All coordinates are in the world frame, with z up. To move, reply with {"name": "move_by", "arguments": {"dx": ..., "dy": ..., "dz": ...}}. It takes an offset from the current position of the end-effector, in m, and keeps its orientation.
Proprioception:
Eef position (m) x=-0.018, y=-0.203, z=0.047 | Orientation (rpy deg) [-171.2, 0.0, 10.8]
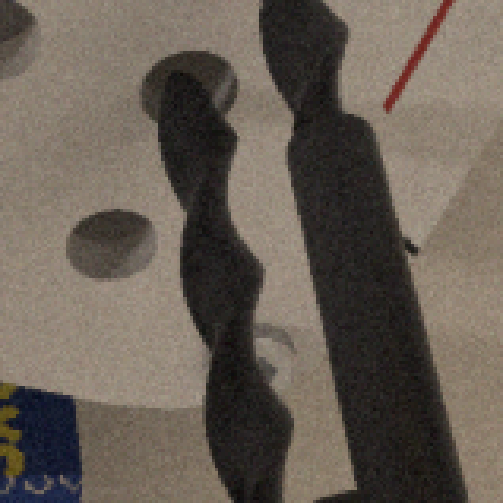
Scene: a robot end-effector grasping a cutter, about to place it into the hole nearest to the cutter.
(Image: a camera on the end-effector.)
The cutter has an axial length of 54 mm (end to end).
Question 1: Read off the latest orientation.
[-171.2, 0.0, 10.8]
